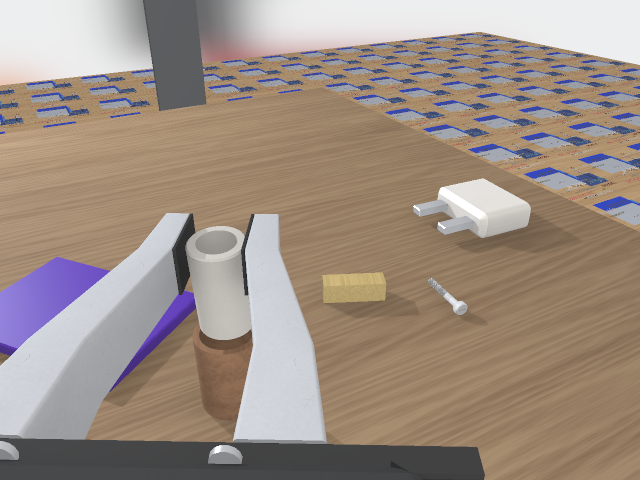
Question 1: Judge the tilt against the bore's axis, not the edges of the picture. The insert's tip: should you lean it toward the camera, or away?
toward

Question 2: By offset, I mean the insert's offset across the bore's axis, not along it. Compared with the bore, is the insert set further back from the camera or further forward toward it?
Further forward

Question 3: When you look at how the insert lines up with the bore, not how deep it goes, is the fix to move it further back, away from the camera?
Yes

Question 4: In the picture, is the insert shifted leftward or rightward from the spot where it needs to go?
It's shifted rightward.

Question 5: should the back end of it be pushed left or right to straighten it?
right

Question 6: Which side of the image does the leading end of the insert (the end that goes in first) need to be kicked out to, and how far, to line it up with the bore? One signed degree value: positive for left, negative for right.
2°

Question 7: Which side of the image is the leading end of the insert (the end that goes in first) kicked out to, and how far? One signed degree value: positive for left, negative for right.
-2°
